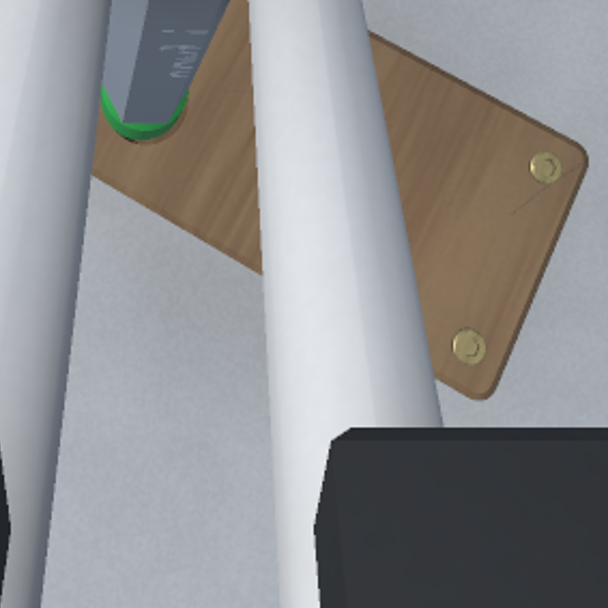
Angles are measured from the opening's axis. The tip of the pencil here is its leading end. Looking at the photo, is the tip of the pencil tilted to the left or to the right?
To the left.

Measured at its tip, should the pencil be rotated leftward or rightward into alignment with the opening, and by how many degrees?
Rightward, 8°

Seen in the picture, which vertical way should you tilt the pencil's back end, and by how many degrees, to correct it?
Down, 6°

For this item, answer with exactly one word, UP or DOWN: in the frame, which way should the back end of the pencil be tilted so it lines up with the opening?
DOWN
